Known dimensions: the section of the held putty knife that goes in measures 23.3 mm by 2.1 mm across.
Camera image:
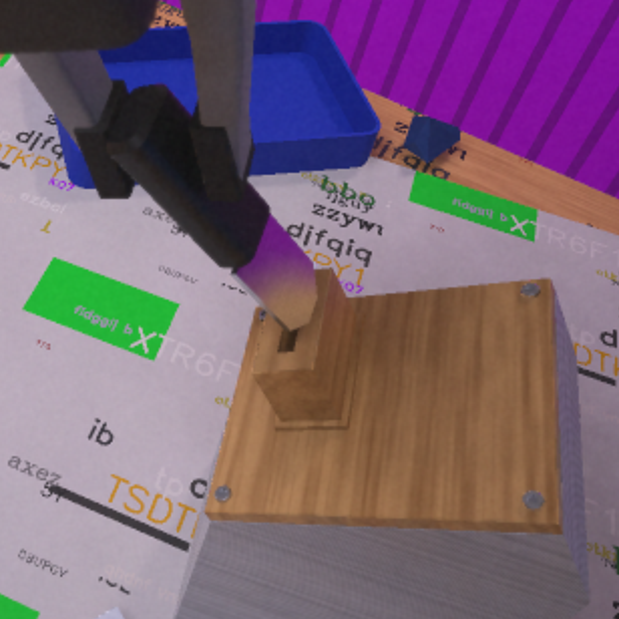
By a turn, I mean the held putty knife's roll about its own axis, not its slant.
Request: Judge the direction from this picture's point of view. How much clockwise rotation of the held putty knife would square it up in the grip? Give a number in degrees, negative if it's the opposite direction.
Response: -10

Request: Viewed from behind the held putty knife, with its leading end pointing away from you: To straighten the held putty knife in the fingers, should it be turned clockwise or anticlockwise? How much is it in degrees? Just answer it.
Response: Anticlockwise, 10 deg
